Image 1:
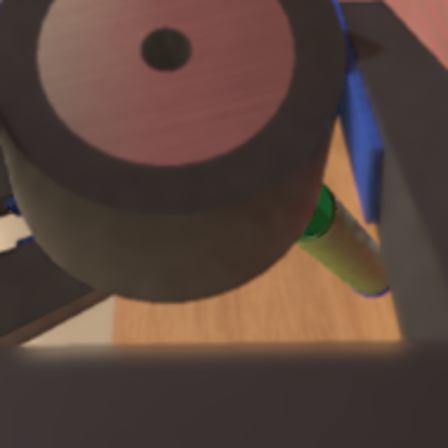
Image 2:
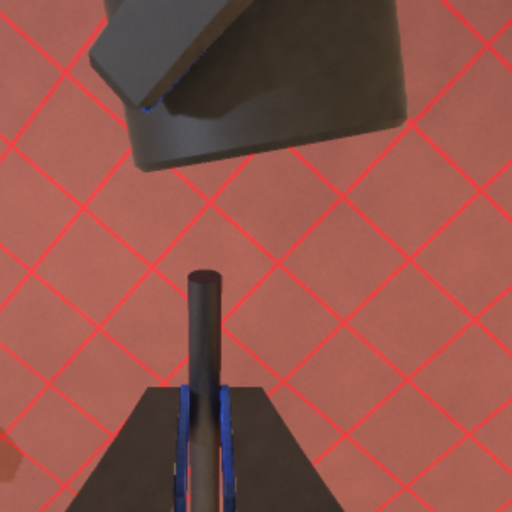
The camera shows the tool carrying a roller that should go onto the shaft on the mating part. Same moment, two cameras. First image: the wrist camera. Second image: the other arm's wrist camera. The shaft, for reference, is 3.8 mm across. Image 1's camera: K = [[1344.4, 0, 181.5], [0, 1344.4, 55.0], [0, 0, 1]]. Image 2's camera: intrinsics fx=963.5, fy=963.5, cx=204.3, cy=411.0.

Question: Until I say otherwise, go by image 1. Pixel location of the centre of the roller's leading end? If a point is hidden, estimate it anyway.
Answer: (167, 159)
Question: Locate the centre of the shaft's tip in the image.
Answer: (207, 119)
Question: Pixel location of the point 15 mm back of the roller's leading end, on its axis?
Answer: (166, 74)
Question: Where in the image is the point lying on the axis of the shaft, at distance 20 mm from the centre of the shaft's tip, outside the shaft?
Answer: (154, 69)
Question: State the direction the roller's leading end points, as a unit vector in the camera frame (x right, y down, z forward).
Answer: [0.00, 0.51, 0.86]
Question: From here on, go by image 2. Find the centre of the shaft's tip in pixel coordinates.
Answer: (204, 276)
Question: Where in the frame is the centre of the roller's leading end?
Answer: (270, 149)
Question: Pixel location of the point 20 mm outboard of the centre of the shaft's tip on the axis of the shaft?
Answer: (204, 95)
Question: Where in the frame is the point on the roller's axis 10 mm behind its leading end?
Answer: (255, 45)
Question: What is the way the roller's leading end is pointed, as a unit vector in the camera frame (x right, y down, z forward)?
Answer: [0.17, 0.95, 0.26]
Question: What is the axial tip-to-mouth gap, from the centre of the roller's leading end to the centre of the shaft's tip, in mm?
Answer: 15.3 mm
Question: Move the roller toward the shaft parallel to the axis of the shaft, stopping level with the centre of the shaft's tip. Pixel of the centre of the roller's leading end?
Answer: (265, 285)
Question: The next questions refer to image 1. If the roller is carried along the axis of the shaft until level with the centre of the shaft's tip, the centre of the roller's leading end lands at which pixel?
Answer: (207, 188)
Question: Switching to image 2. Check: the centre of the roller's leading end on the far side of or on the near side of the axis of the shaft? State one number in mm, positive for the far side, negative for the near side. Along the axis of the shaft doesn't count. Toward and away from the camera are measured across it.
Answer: -2.1
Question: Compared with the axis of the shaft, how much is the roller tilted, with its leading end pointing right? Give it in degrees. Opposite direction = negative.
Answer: +11
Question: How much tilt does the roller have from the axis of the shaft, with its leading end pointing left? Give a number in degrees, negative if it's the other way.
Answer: -11
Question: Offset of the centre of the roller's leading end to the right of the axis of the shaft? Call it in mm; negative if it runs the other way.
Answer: +6.8
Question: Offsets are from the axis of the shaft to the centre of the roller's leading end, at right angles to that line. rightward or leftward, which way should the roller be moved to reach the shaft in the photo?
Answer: leftward
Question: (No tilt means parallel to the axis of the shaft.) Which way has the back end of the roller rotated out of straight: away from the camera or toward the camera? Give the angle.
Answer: Away from the camera, 18°
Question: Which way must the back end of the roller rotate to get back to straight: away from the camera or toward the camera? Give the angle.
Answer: Toward the camera, 18°
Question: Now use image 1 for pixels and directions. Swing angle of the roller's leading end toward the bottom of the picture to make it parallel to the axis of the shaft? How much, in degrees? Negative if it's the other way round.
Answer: -15
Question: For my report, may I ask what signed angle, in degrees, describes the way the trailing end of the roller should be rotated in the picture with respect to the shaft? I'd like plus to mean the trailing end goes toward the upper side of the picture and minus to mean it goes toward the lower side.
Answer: -15°
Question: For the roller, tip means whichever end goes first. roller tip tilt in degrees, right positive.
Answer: -14
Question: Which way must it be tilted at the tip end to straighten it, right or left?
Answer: right
